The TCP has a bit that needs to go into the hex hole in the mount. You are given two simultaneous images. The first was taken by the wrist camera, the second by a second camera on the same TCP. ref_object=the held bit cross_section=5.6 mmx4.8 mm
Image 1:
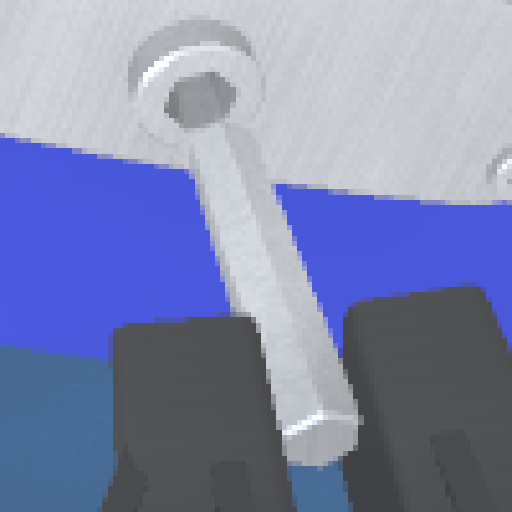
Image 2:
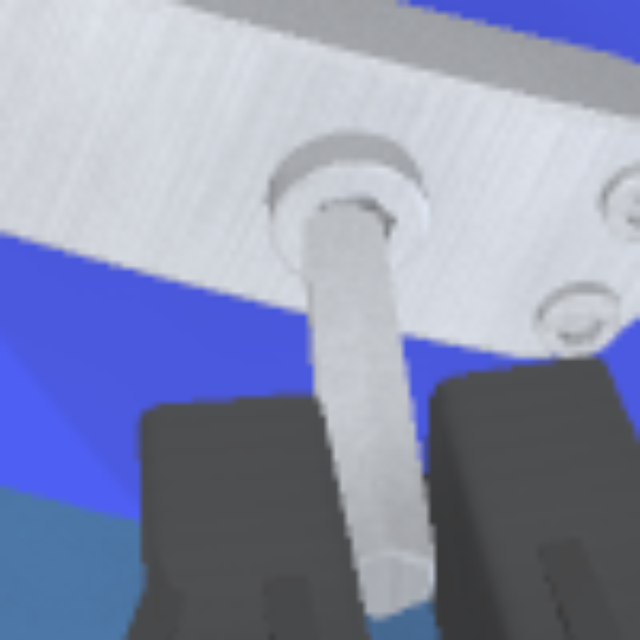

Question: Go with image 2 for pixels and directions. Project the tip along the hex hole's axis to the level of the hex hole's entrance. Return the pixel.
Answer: [337, 203]
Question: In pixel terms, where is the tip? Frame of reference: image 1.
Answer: [219, 145]
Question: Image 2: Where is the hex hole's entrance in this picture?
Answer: [349, 229]
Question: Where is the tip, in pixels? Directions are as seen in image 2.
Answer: [341, 232]
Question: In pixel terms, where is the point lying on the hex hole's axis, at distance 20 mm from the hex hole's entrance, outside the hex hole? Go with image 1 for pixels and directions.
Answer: [255, 264]
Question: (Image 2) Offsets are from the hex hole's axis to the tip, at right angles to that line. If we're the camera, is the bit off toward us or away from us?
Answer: toward us
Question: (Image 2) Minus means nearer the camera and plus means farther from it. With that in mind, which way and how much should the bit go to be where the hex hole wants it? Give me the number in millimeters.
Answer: +2.3 mm
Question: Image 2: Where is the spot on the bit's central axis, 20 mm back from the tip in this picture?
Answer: [366, 436]
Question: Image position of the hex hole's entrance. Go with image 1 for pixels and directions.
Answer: [200, 100]
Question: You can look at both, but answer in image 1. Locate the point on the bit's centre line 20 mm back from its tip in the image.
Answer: [278, 317]
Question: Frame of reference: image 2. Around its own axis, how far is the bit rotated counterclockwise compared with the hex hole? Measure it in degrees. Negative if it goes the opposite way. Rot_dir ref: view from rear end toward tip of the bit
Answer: 21
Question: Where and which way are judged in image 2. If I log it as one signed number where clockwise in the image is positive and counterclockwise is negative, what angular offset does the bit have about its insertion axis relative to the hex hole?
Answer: -21°
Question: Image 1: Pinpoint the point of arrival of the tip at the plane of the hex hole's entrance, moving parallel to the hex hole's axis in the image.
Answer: [211, 121]
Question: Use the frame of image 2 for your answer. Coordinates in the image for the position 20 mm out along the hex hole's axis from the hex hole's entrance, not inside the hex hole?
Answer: [375, 424]
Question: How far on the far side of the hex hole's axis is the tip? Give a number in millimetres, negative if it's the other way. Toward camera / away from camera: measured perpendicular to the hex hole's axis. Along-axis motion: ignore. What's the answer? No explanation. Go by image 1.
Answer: 2.3
